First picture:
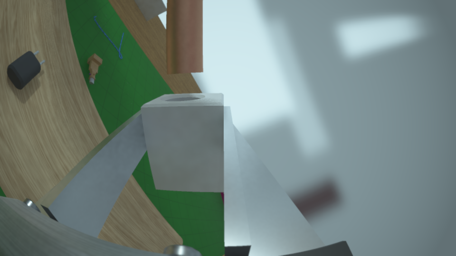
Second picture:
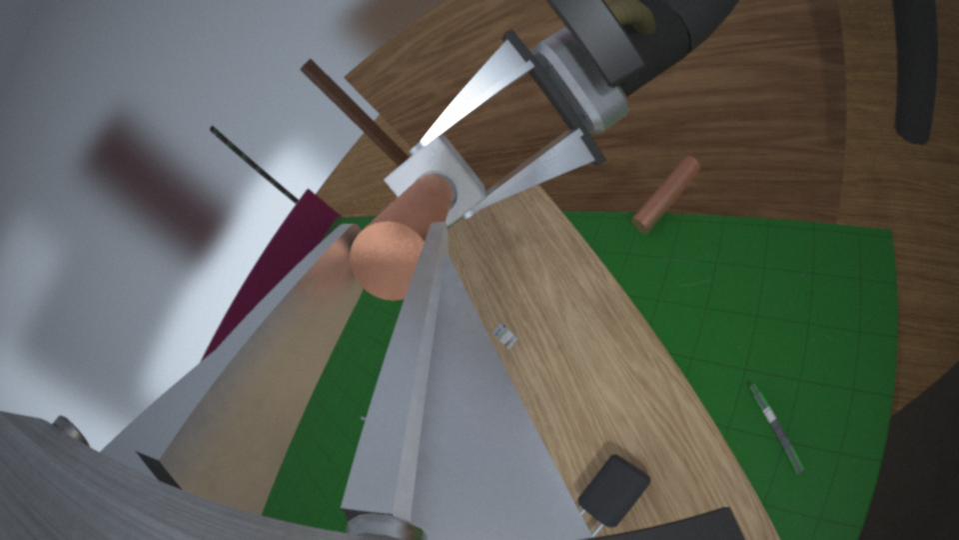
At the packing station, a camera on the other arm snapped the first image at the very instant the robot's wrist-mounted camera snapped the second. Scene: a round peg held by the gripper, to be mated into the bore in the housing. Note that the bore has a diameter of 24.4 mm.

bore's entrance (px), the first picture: (182, 97)
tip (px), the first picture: (185, 73)
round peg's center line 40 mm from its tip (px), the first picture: (184, 10)
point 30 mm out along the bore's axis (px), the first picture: (181, 49)
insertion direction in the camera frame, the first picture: [0.00, 0.95, 0.32]
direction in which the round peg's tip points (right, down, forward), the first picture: [0.01, 0.95, 0.31]
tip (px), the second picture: (431, 195)
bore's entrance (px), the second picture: (435, 195)
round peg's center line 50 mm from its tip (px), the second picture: (417, 217)
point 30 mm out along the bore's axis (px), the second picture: (429, 204)
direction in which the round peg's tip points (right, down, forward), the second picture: [-0.01, -0.36, 0.93]
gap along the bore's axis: 15.0 mm
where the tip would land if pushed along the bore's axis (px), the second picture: (434, 190)
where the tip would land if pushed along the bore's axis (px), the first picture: (185, 97)

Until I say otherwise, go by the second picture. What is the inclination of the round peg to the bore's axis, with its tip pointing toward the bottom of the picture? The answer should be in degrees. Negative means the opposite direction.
-0.8

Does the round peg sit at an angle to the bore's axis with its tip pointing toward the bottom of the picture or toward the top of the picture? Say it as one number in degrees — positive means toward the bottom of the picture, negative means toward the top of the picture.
-0.8

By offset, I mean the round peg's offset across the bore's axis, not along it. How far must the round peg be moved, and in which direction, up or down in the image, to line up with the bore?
2.4 mm down

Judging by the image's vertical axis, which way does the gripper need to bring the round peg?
Down
